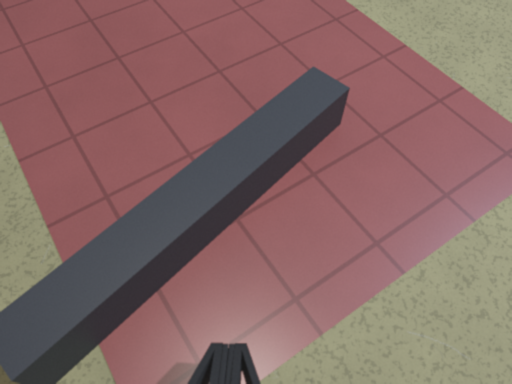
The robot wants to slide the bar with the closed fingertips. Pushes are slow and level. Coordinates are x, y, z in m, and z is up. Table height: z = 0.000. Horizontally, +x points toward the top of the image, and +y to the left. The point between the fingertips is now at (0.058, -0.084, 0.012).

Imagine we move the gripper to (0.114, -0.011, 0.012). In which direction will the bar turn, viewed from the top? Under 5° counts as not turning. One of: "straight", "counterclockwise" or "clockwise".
clockwise

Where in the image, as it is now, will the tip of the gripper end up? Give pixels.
(61, 212)
